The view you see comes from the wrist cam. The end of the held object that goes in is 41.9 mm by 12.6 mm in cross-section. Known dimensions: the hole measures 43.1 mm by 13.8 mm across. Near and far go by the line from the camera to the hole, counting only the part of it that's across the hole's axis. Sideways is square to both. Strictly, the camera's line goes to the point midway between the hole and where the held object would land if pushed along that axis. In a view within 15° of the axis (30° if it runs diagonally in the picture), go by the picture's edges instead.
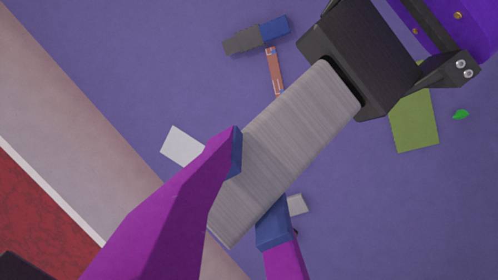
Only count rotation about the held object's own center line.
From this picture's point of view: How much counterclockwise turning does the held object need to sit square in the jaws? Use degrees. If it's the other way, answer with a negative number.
-18
